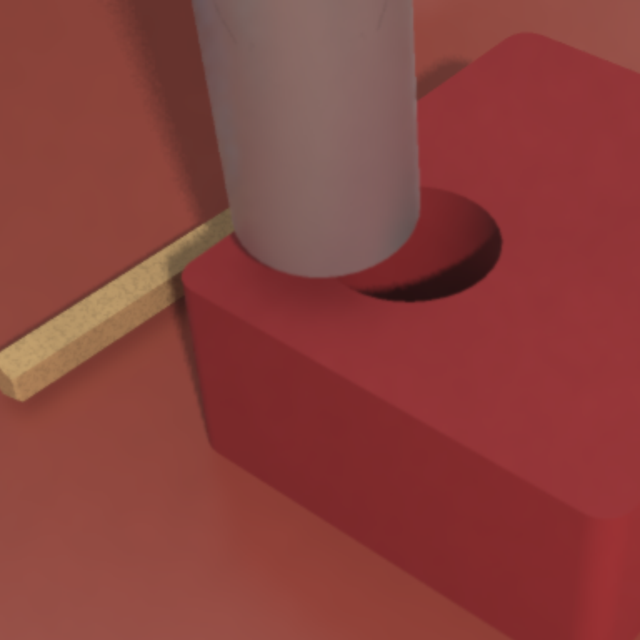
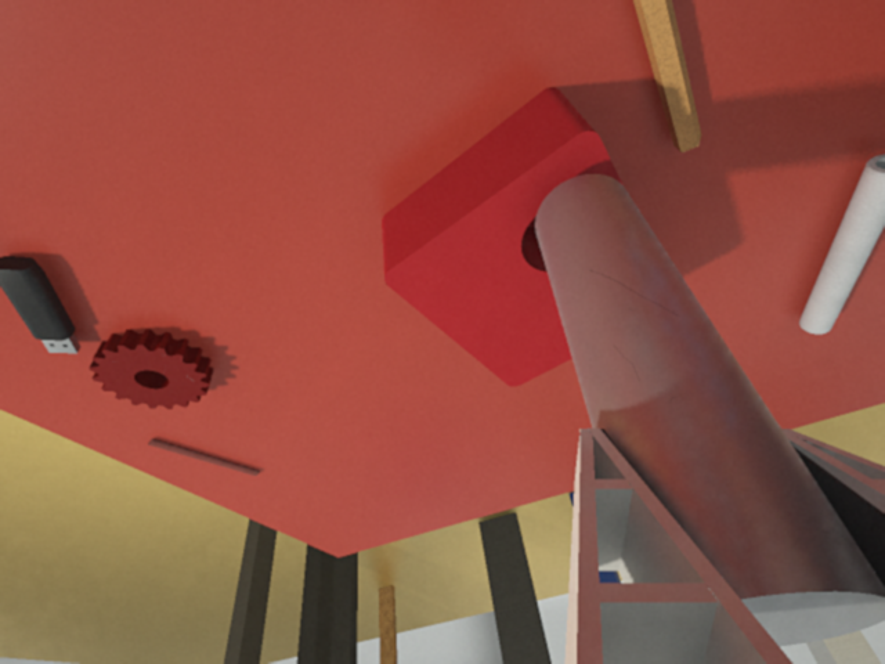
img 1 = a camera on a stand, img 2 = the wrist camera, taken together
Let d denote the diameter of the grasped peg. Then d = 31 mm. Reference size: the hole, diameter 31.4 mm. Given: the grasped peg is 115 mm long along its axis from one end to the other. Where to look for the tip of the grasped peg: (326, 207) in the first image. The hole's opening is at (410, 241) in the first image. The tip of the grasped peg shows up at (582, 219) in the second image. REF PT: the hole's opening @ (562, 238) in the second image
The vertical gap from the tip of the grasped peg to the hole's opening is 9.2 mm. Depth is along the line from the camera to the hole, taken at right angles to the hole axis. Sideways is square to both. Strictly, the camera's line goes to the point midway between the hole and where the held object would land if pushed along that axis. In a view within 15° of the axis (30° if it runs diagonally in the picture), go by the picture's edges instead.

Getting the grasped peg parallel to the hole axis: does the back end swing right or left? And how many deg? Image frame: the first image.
right, 1.4 degrees
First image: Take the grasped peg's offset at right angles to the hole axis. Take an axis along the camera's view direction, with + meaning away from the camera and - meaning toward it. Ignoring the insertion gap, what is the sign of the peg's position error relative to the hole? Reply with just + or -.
-
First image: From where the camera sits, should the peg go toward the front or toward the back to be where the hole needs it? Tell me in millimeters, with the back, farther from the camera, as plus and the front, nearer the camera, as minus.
+1.8 mm
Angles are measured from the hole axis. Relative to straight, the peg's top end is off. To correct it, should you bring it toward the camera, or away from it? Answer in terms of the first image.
away
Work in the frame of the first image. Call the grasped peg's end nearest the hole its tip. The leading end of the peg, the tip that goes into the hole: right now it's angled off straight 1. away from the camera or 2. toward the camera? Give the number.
1
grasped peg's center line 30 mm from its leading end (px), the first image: (310, 62)
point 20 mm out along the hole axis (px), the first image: (408, 143)
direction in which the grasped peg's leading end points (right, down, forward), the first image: [0.03, 0.61, 0.79]
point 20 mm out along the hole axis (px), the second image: (580, 272)
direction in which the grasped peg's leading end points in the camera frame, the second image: [0.00, -0.69, 0.72]
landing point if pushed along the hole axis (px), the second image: (573, 204)
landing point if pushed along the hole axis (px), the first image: (329, 251)
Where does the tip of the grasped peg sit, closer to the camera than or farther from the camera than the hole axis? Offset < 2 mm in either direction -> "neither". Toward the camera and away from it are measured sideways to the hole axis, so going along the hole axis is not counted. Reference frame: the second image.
closer
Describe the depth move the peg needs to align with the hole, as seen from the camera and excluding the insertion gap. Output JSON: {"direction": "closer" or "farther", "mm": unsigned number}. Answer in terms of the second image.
{"direction": "farther", "mm": 11.0}
